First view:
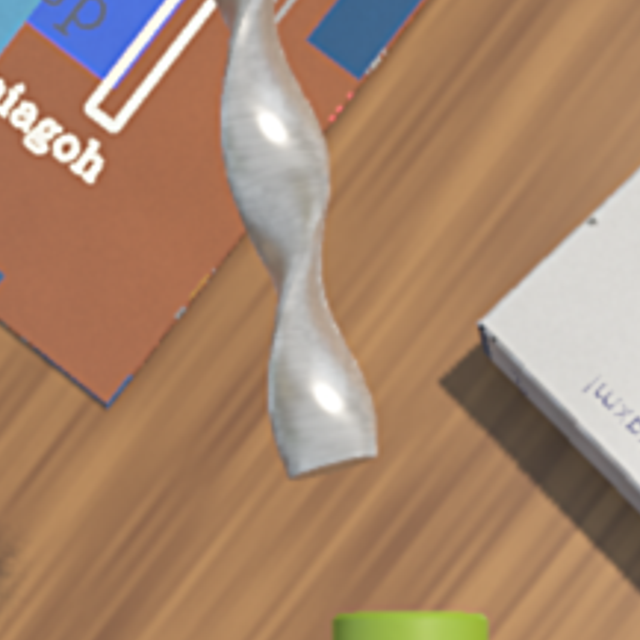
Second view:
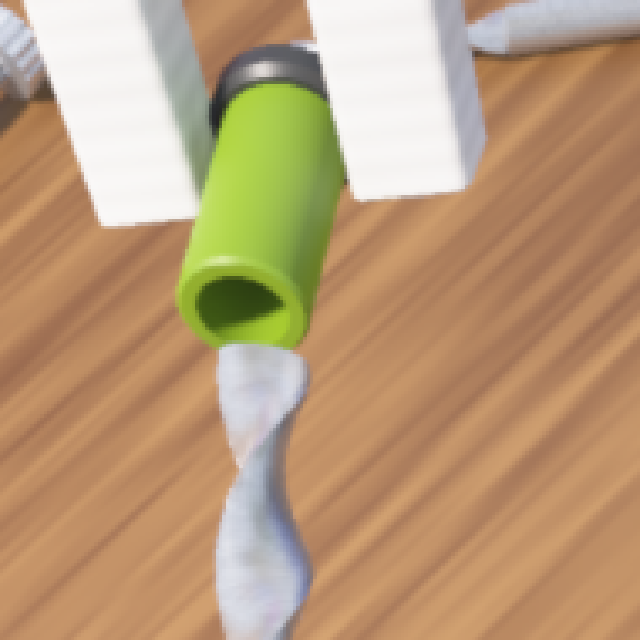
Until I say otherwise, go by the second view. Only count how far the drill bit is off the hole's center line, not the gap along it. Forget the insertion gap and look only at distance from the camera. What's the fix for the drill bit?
Move it away from the camera.

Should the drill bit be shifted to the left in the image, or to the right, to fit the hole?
It should be shifted to the left.

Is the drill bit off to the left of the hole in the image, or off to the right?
It's off to the right.

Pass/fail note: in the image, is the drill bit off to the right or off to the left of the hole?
Off to the right

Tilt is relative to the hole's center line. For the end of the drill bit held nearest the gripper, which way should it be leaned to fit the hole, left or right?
left

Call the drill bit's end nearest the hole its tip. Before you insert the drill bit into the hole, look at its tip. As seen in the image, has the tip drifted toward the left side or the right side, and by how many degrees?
The left side, 11 degrees
